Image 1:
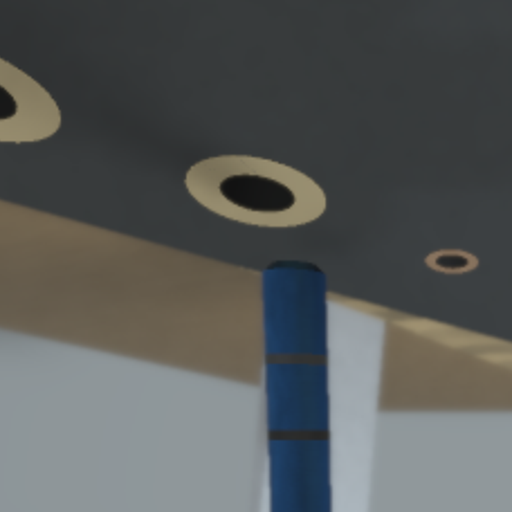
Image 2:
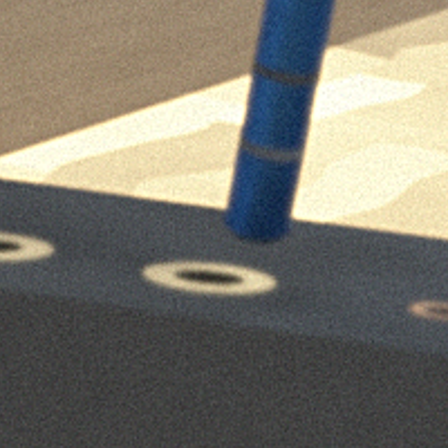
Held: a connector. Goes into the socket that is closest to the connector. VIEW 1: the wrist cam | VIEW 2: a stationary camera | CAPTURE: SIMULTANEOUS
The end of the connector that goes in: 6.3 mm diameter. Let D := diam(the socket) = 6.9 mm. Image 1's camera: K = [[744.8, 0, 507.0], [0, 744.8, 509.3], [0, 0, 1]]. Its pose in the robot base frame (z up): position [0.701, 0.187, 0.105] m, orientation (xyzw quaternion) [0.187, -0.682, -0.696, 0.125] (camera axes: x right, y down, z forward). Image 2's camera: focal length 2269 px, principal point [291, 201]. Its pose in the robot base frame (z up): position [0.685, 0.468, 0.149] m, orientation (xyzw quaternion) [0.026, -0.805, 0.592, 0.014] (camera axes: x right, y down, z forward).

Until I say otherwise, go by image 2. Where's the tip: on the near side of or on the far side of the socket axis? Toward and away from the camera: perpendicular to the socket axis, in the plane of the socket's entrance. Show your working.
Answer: Image 2: tip at [254, 234], socket at [209, 277]
Image 1: tip at [293, 264], socket at [257, 193]
Let g be the gap along the axis, d the offset away from image 2's camera, and s the offset to the right in image 2
s ≈ 3.9 mm
In image 2 it looks 4.5 mm out along the axis: 0.98 g + 0.2 d = 4.5
In image 1 it looks 6.0 mm out along the axis: 0.88 g - 0.46 d + 0.04 s = 6.0
Solving: g = 5.2 mm, d = -2.8 mm
So: Near side
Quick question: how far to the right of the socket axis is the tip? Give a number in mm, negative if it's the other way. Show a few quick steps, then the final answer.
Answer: Tip at [254, 234], socket at [209, 277]
Gap along the axis ≈ 5.2 mm
Pushed straight in, it lands at [249, 287]
Its miss has a component of 41.3 px right
Scale that way ≈ 10.46 px/mm
Offset = 41.3 / 10.46 = 3.9 mm
So: 3.9
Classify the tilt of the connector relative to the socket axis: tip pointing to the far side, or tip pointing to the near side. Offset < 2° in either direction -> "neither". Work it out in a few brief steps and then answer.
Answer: If it were straight, the connector would be seen about 79° from end-on
It's seen about 67° from end-on
Its tail end leans 79 - 67 = 12° to the near side, so its tip points to the far side
So: Far side
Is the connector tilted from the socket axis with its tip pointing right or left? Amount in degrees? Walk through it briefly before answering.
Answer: Tip at [254, 234]
20 mm back along its center line: [293, 36]
If it were straight, that would be at [273, 24]
The difference has a component of 20.1 px right
At about 10.84 px/mm, that's 20.1 / 10.84 = 1.9 mm
Its tail end leans asin(1.9 / 20) = 5° that way, so its tip points left
So: 5° left
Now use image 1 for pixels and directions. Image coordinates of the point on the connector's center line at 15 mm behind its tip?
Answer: [298, 414]
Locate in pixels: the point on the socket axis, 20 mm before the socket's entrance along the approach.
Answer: [250, 398]
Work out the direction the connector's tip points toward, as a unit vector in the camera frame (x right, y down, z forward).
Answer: [0.01, -0.99, -0.13]
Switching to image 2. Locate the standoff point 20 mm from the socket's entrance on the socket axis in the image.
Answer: [227, 71]
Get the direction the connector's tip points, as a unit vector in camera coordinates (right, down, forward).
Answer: [-0.18, 0.91, 0.38]
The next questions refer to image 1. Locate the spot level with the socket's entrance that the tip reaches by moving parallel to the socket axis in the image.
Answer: [295, 215]
